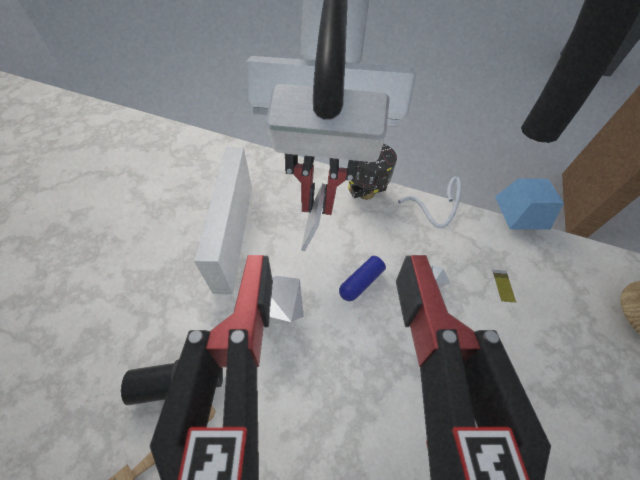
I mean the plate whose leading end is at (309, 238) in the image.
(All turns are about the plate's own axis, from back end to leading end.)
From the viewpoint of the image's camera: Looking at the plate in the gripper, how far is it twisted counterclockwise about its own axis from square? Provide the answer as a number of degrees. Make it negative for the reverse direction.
-17
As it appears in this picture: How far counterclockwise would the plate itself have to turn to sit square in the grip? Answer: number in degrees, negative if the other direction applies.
17
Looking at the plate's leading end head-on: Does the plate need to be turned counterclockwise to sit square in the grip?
Yes
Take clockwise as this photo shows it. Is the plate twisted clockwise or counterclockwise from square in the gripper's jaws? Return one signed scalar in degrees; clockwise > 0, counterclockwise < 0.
17
